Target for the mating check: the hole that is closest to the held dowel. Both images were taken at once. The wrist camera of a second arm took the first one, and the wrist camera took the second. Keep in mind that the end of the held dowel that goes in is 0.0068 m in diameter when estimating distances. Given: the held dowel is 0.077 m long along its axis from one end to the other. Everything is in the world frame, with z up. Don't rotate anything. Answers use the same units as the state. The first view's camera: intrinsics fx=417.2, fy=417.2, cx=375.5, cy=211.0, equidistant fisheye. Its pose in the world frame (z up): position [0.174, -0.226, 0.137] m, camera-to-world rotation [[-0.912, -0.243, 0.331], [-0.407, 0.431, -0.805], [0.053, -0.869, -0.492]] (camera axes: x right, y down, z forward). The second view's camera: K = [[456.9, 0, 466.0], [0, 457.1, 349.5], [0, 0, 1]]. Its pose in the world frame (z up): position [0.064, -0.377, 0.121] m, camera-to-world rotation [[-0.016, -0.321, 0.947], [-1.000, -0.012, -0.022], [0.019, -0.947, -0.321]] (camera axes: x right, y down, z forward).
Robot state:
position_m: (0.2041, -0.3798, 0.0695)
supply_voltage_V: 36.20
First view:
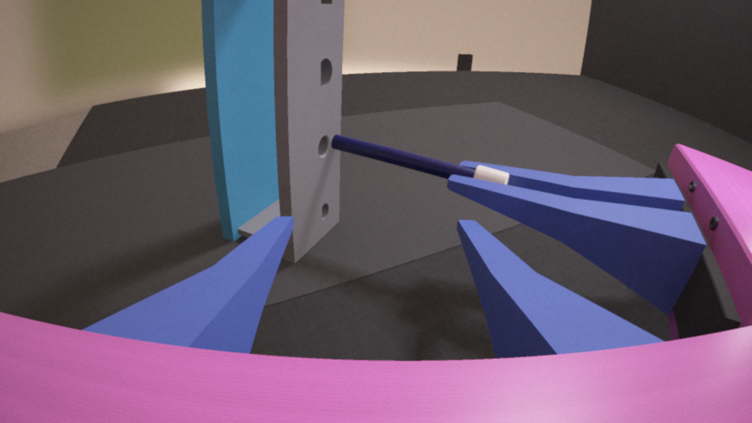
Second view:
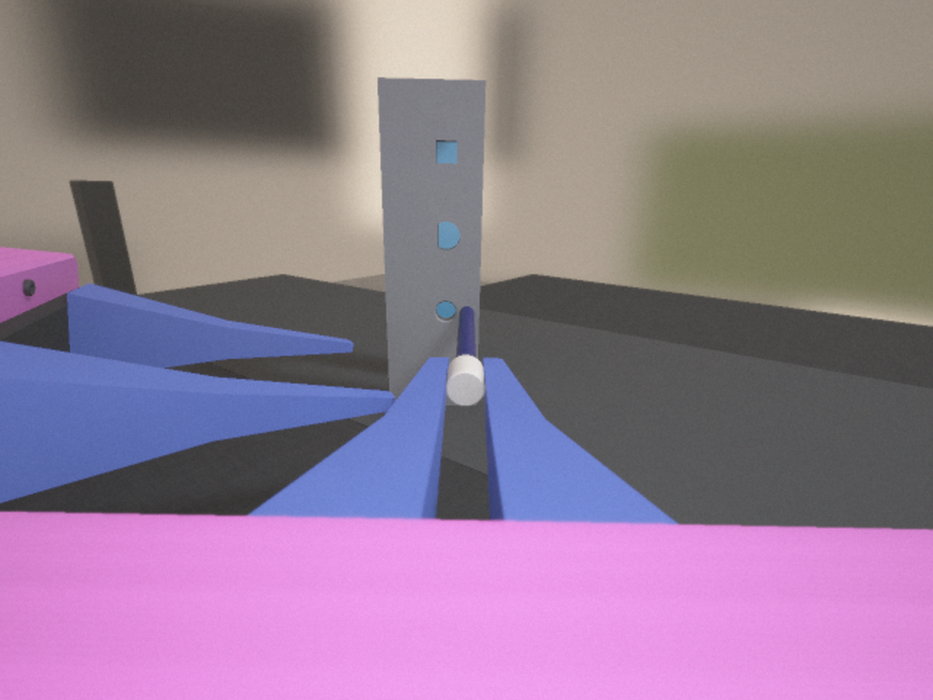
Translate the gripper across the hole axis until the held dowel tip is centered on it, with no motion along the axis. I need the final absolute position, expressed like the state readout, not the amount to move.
(0.2041, -0.3705, 0.0702)

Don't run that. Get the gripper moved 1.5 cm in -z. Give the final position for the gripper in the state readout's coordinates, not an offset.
(0.2041, -0.3798, 0.0545)
